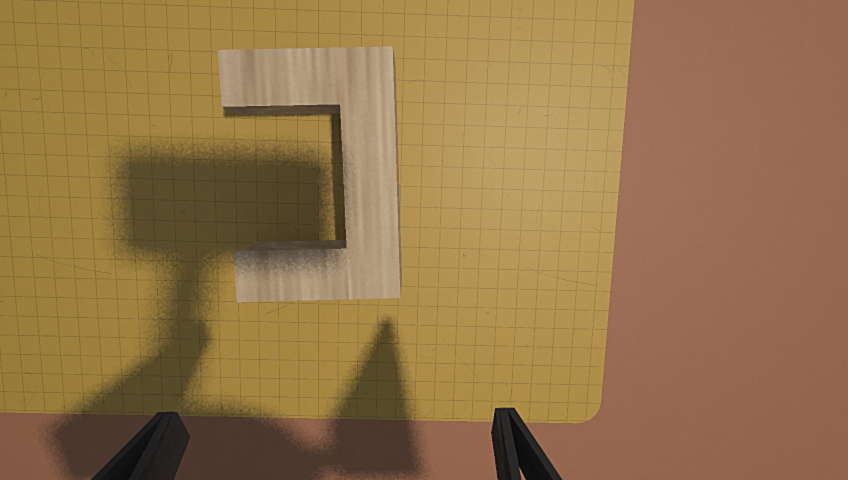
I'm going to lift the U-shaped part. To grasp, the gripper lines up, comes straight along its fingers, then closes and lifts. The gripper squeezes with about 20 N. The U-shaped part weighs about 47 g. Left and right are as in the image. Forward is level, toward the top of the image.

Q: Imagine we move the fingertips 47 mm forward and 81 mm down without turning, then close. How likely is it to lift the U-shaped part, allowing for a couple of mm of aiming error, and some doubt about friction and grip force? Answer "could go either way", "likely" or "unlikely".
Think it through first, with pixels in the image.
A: Open fingertips: (280, 188) and (459, 187)
Their height above the table: 19 mm
Way in: clear.
The fingers overlap it by 9 mm from their tips.
Width at the pads: 18 mm
Once gripped, the pads press on it head-on.
Weight: about 47 g
Center of mass: (335, 177)
The pads can hold that.
Answer: likely
